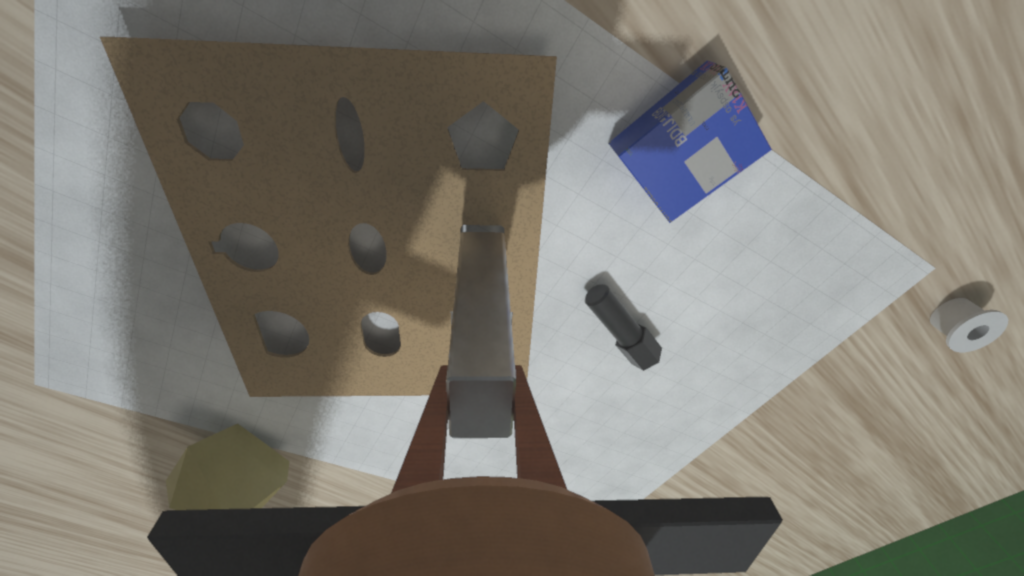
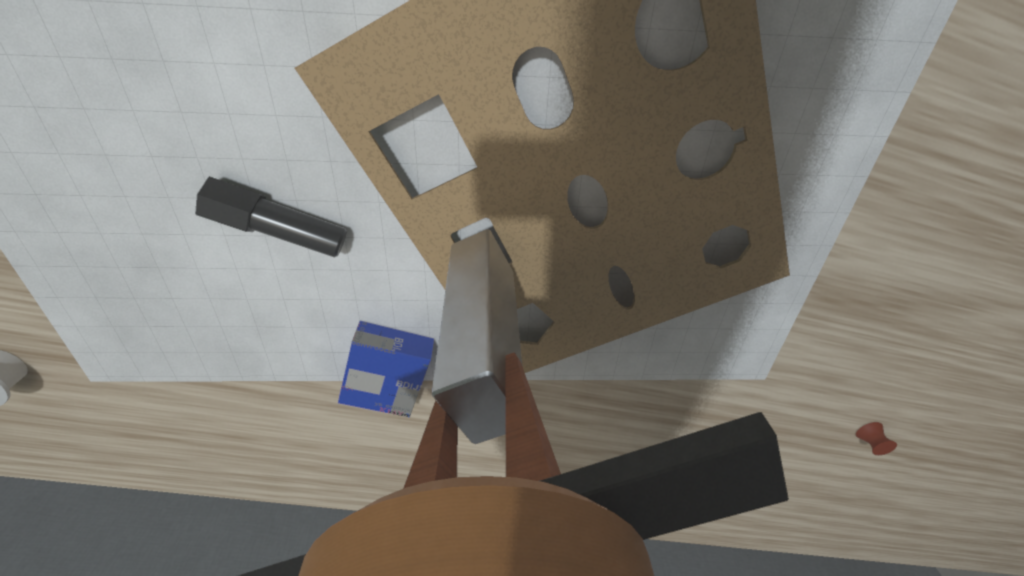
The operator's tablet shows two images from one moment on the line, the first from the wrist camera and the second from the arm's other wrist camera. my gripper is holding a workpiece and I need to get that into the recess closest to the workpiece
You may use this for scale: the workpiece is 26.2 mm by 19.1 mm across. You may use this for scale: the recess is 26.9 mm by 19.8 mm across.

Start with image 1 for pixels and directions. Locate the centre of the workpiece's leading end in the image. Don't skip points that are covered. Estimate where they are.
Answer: (482, 257)

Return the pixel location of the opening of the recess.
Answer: (482, 251)

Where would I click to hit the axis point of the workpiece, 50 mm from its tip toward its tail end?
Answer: (481, 329)

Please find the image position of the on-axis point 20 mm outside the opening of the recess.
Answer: (482, 275)

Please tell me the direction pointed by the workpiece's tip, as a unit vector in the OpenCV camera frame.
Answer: [-0.05, -0.56, 0.82]

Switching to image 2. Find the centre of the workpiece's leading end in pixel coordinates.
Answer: (482, 259)

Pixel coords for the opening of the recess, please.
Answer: (482, 249)

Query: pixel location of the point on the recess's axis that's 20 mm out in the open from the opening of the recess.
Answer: (481, 272)

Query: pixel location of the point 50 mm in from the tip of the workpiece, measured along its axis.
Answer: (482, 330)

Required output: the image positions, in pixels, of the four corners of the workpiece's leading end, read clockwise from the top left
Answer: (452, 245), (488, 229), (512, 272), (478, 287)

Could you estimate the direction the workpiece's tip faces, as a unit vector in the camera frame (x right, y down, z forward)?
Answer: [-0.05, -0.56, 0.83]

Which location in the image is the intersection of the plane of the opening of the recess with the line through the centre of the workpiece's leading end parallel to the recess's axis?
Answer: (483, 251)

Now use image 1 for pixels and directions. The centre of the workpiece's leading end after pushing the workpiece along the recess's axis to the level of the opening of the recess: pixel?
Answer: (482, 249)

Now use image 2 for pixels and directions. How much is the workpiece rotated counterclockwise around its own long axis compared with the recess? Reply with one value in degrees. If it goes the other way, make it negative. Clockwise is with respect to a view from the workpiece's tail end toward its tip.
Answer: 0

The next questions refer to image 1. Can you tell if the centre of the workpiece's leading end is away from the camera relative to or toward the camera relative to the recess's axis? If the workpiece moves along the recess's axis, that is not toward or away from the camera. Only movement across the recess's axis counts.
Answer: Toward

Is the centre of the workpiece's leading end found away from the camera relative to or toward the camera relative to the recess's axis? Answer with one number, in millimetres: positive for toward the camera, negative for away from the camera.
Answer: 1.1
